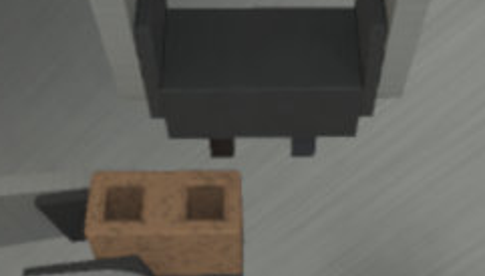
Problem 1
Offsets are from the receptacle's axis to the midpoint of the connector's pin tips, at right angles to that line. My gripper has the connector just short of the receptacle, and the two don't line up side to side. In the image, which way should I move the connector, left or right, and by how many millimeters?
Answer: Left, 15.3 mm
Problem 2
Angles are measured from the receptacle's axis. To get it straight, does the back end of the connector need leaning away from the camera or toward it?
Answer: Away from the camera
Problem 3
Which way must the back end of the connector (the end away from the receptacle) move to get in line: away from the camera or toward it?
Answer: Away from the camera
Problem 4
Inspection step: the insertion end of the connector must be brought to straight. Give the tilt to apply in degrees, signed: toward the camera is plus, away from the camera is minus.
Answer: 2°
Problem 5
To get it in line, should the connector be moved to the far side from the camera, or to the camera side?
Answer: To the camera side, 6.2 mm.
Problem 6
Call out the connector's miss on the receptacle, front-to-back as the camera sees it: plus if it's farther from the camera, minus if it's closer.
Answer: +6.2 mm
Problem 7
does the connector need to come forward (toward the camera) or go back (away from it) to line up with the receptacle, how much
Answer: forward, 6.2 mm
